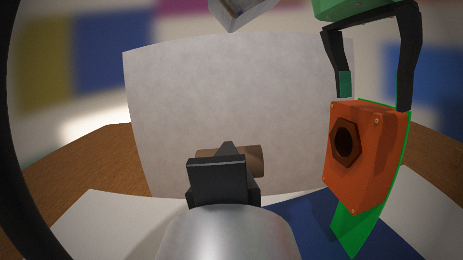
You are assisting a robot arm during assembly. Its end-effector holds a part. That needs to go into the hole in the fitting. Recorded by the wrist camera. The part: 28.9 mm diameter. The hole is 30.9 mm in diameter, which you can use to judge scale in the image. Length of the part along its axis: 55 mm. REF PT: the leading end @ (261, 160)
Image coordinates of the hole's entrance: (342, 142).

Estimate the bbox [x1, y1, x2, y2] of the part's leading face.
[258, 144, 264, 177]

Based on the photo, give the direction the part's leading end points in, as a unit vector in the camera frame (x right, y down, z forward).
[1.00, -0.09, -0.03]

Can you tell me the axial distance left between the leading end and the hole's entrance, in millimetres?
88.0

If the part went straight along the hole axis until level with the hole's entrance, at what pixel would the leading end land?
(342, 148)

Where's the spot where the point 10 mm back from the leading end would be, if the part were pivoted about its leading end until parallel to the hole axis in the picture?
(250, 162)

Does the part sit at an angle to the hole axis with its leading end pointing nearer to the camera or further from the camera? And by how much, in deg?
4° nearer

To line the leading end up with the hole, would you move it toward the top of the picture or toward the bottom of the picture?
up

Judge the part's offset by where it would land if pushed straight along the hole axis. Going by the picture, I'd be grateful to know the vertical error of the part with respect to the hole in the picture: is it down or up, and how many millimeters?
Down, 5.4 mm
